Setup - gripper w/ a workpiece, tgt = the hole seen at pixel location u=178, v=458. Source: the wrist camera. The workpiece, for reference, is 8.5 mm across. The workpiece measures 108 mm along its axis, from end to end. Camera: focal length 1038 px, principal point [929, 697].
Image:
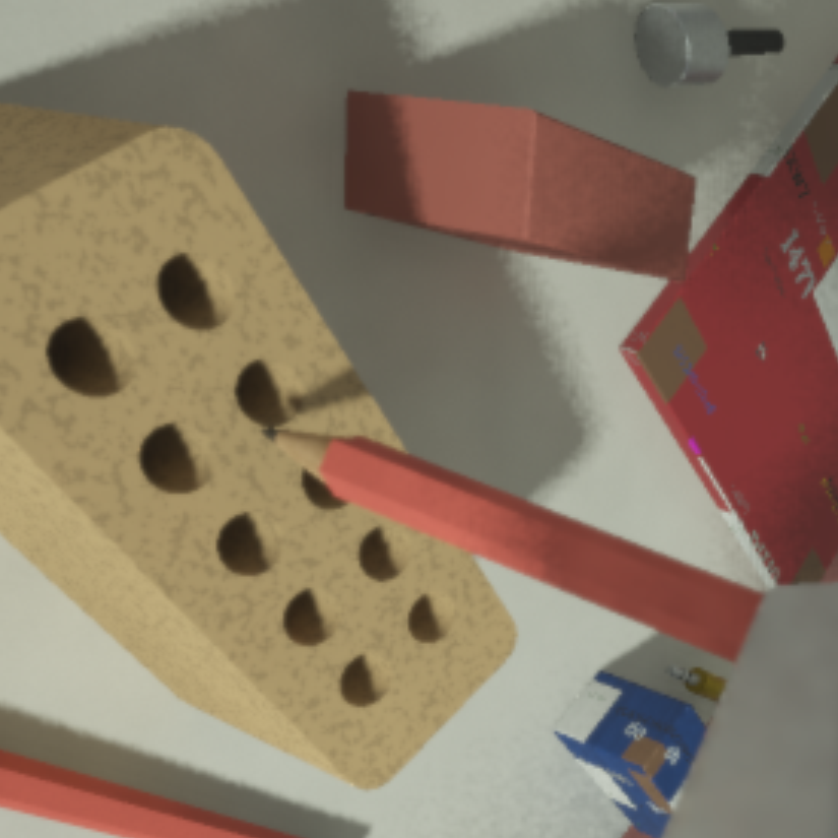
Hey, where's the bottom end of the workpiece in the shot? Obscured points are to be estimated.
[263, 431]

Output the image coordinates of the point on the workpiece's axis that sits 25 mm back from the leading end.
[404, 488]

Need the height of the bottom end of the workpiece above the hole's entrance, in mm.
2.0

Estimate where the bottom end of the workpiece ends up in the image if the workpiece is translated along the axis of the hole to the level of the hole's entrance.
[254, 428]

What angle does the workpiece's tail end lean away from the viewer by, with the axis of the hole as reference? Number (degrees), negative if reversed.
6.0

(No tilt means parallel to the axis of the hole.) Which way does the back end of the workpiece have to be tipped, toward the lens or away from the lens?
Toward the lens

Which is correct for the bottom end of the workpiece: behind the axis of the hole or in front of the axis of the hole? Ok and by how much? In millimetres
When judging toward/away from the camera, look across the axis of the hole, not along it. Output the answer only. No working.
7.7 mm behind

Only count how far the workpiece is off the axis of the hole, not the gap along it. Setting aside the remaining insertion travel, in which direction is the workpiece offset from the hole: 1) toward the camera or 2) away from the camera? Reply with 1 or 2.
2

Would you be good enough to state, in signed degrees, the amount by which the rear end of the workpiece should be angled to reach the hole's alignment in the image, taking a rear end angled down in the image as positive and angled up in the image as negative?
-3.3°

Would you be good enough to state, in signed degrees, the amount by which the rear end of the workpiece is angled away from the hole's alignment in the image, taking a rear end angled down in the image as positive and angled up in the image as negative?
+3.3°
